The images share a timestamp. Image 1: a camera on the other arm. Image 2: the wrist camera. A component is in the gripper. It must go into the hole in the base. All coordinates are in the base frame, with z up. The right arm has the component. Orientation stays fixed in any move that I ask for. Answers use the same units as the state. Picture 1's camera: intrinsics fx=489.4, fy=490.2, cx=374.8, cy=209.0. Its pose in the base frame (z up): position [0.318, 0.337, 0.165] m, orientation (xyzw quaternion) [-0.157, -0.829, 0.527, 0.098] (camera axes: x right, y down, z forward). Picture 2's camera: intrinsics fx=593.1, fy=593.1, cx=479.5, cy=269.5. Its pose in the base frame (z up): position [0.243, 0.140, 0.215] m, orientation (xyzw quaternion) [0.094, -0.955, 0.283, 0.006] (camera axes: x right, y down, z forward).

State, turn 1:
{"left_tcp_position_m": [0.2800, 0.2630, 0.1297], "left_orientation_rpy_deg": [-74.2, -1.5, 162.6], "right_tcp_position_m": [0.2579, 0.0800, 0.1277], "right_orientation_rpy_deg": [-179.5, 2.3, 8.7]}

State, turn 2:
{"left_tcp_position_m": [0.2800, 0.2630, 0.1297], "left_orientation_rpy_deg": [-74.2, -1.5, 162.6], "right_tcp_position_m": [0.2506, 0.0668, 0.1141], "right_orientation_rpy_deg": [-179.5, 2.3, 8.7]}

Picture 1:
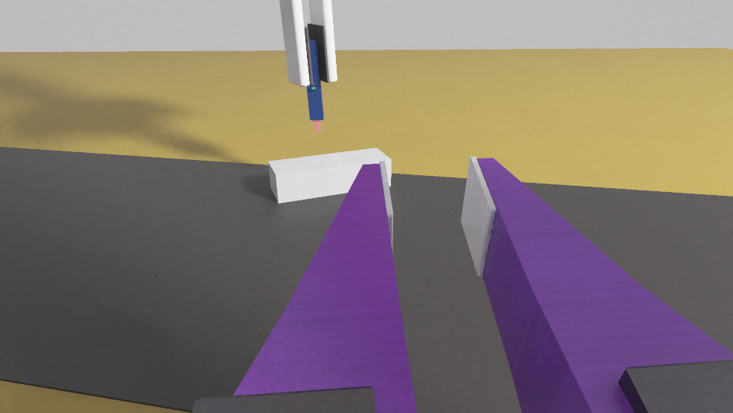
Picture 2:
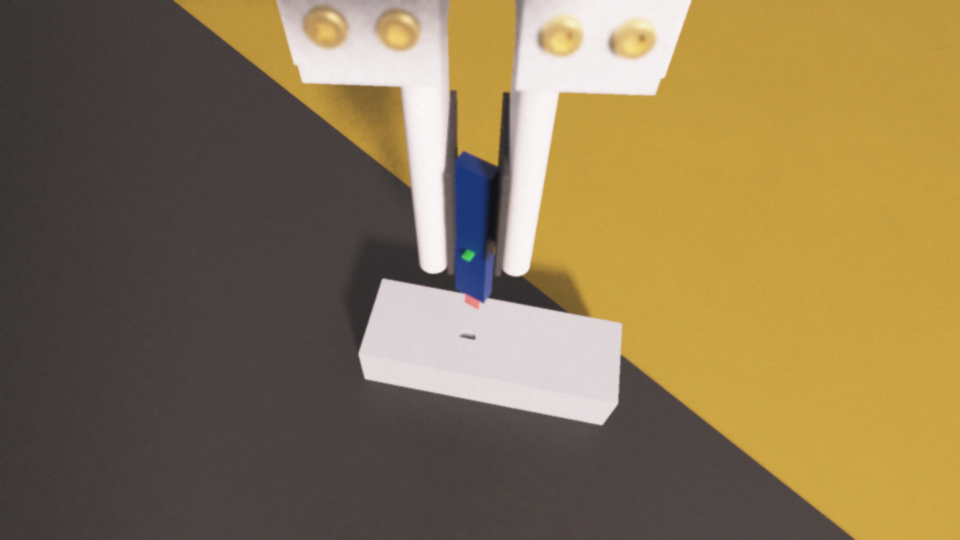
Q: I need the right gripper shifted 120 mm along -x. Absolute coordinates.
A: [0.1306, 0.0668, 0.1141]
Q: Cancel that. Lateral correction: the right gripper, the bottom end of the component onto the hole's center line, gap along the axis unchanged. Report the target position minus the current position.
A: [0.0006, -0.0012, 0.0000]
